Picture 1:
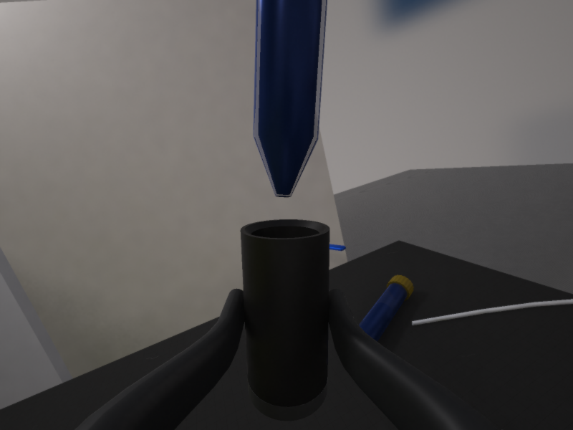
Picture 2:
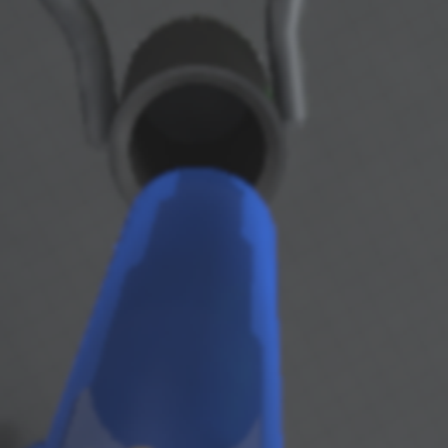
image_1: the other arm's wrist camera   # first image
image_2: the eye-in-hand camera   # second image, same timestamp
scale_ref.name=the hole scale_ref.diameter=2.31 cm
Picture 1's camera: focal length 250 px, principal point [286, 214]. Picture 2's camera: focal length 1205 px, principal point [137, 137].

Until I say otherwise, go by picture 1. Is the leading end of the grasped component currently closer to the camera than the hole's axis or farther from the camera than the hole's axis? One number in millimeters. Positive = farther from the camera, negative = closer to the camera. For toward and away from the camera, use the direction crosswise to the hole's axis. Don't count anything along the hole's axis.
+5.3
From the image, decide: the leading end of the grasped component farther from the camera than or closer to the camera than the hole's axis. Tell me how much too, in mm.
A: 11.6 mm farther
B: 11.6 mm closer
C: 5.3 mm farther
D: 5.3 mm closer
C
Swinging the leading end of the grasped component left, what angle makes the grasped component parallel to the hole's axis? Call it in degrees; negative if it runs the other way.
-4
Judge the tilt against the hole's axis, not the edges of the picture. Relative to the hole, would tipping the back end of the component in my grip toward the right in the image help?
No
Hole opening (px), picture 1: [285, 227]
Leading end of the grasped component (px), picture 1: [283, 196]
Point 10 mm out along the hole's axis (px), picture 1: [284, 197]
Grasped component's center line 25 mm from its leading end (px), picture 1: [286, 121]
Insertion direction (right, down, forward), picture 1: [0.02, 0.99, 0.17]
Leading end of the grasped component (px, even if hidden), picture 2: [205, 201]
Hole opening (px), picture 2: [197, 153]
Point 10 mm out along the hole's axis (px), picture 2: [197, 169]
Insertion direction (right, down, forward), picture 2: [0.04, -0.24, 0.97]
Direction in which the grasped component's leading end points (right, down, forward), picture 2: [0.10, -0.24, 0.96]
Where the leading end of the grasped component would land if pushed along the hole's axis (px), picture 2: [204, 184]
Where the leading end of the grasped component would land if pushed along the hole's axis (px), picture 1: [283, 224]
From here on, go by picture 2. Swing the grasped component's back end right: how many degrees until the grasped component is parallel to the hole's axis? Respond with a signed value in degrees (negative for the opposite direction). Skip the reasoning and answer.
+4
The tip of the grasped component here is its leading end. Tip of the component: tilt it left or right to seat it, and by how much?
Left by 4°
